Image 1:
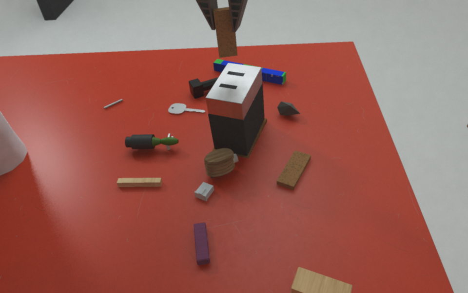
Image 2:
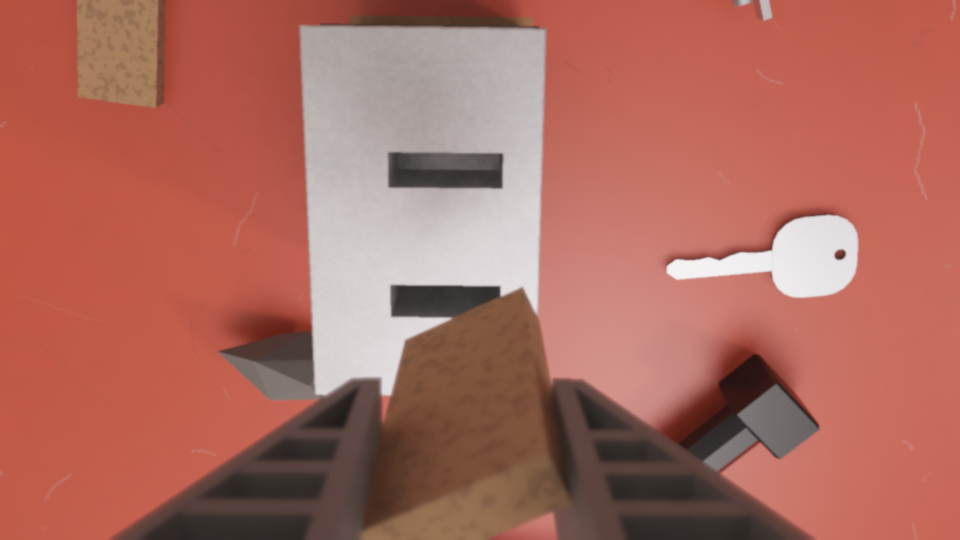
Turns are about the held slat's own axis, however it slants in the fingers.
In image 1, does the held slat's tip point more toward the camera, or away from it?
away

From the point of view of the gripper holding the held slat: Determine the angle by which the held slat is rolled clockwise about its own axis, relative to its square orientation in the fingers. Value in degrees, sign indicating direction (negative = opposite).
-26

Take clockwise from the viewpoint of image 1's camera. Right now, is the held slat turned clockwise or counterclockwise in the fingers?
counterclockwise

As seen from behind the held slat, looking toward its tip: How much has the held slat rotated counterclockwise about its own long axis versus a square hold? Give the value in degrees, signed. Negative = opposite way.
26

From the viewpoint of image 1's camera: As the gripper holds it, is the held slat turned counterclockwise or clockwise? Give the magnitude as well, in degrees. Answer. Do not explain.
counterclockwise, 26°
